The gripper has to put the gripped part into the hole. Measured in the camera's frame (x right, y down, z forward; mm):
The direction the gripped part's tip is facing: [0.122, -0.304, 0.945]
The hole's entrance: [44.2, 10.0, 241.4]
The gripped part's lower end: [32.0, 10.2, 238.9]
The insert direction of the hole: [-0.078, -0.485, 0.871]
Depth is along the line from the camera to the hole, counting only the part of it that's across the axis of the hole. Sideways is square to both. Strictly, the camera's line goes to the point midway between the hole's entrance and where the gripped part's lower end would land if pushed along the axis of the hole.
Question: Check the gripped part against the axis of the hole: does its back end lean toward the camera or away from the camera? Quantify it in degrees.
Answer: toward, 15°
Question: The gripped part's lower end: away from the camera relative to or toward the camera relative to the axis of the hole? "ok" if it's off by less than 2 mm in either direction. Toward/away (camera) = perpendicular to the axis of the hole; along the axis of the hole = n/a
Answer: toward
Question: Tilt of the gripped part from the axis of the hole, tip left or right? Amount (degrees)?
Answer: right, 6°
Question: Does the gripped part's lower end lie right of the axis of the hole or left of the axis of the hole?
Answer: left
